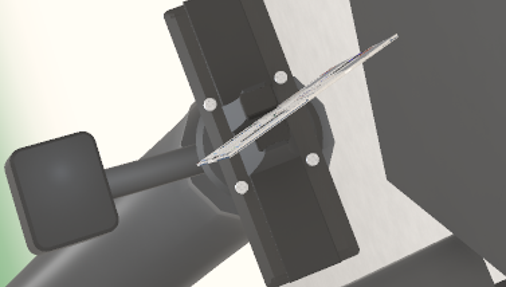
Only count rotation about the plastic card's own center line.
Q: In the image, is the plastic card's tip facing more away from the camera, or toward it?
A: Toward
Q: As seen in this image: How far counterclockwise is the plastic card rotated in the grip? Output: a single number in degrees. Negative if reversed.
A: 15
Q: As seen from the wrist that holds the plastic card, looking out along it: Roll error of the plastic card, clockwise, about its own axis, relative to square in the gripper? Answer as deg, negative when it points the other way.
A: 15
